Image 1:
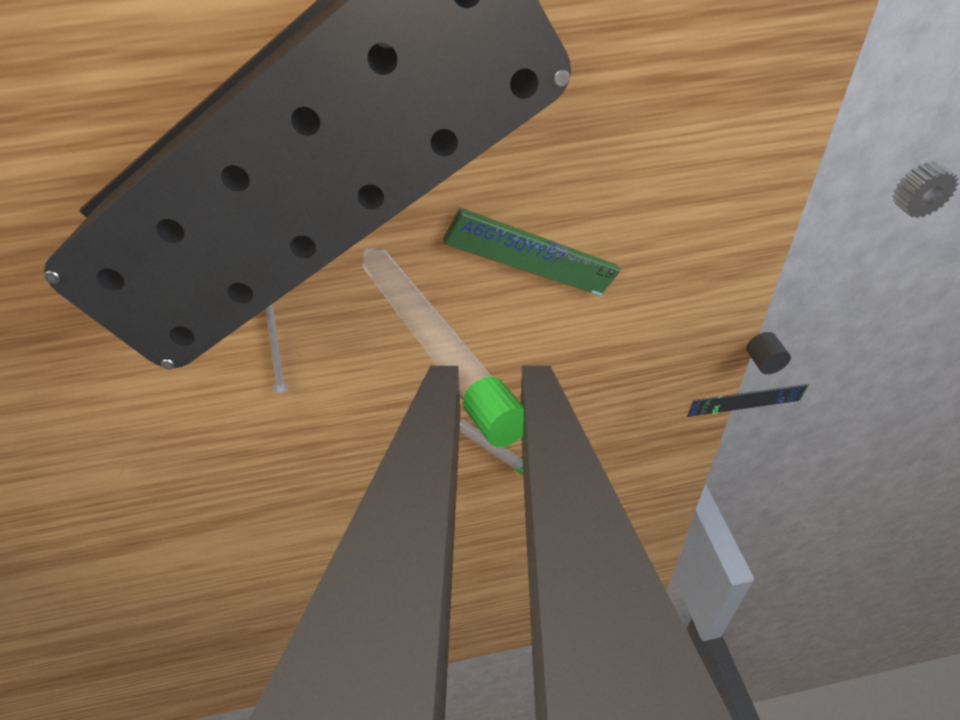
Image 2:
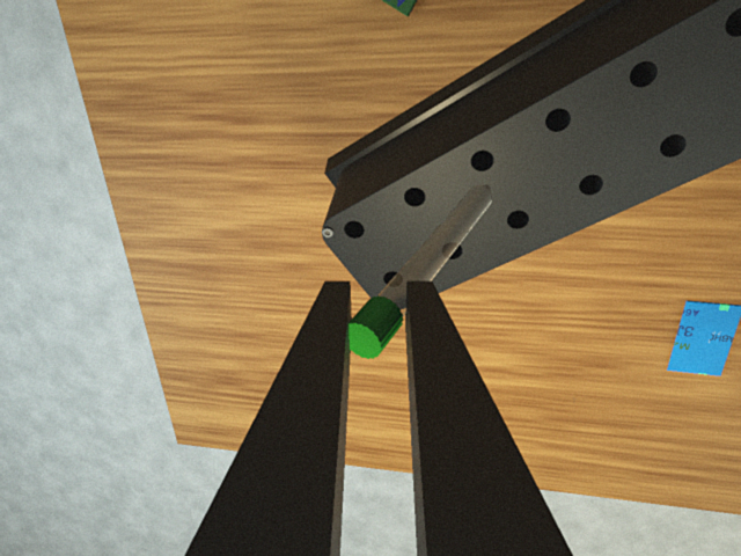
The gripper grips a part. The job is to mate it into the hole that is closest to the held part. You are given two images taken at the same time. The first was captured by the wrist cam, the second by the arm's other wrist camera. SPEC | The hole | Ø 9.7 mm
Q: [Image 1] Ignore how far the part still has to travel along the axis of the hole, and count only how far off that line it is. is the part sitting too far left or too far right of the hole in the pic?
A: too far right
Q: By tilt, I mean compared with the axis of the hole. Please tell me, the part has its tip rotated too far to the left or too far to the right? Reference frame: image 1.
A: Too far to the left.
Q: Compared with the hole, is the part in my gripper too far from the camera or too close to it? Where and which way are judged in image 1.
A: It's too far from the camera.
